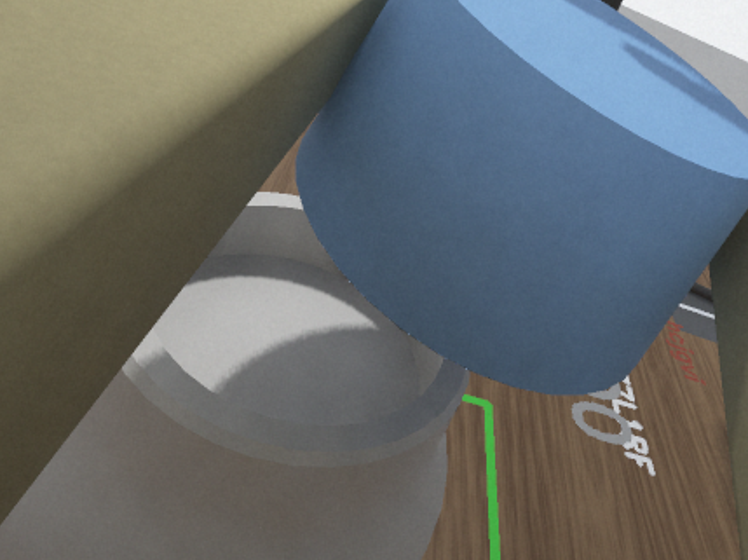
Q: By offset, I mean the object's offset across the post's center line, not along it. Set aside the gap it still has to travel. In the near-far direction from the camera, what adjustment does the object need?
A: Move it nearer the camera.

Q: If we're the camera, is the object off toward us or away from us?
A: away from us

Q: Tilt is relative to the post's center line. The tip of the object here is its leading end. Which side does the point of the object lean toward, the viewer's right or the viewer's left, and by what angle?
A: The viewer's left, 6°

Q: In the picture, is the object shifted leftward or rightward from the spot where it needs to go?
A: It's shifted rightward.

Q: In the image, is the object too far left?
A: No

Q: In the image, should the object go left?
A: Yes
